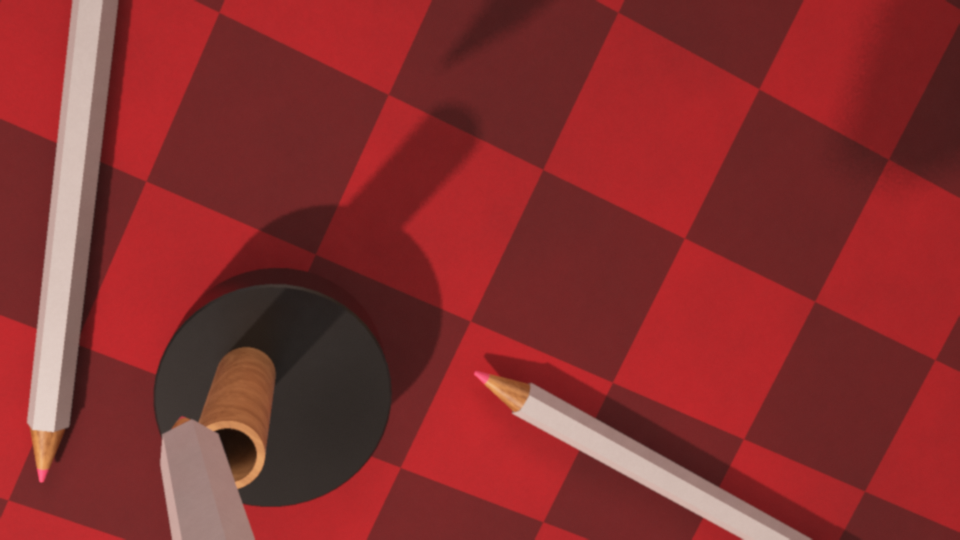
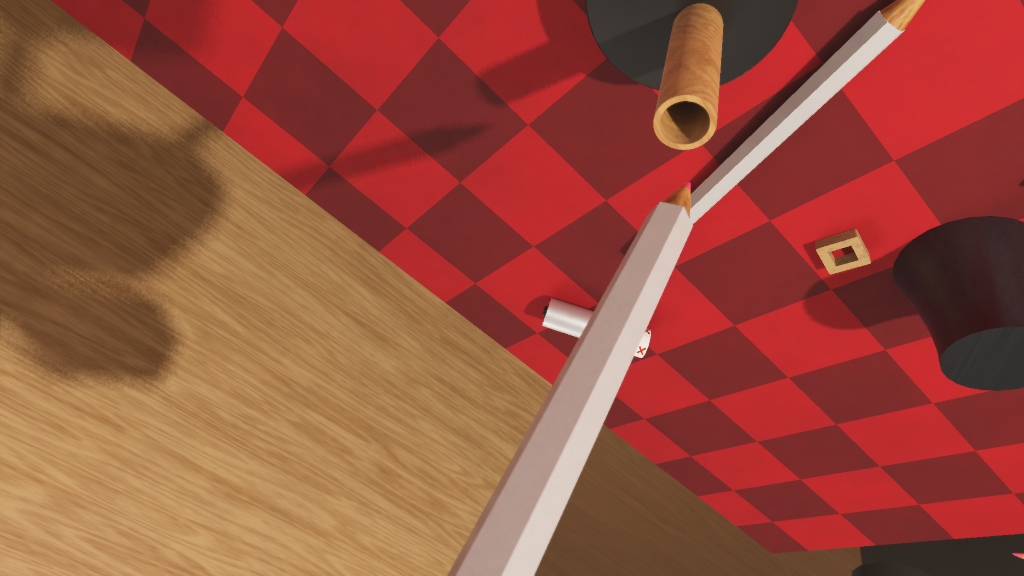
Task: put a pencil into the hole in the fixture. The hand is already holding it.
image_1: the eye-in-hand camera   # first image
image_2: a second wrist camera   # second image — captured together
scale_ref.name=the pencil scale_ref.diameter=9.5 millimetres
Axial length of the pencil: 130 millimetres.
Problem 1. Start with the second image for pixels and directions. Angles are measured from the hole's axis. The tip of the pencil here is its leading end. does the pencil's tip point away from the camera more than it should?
yes
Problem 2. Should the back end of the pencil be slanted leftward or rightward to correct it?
It should be slanted rightward.
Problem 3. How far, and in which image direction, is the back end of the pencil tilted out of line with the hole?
11° to the left
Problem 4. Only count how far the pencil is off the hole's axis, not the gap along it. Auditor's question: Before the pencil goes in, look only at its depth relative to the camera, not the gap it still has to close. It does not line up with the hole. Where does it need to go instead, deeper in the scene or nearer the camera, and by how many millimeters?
Nearer the camera, 11.2 mm
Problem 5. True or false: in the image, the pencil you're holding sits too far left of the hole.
False
